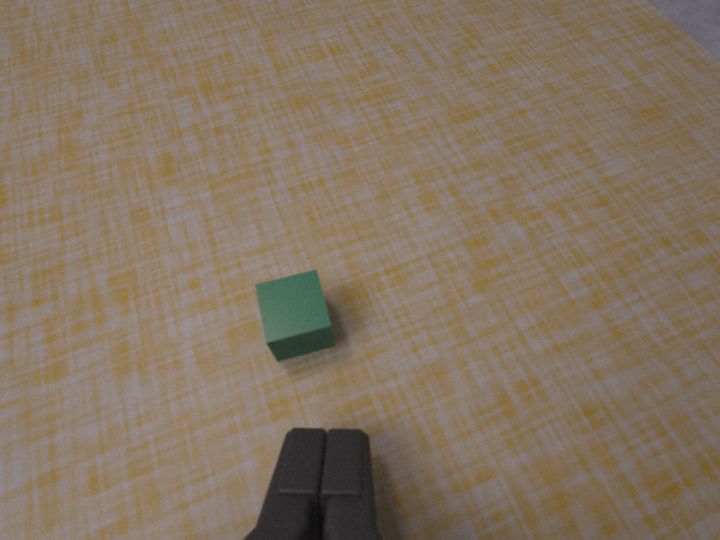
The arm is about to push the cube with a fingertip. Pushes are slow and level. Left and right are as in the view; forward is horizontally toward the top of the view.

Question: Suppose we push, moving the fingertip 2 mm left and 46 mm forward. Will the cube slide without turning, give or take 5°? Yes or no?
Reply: No
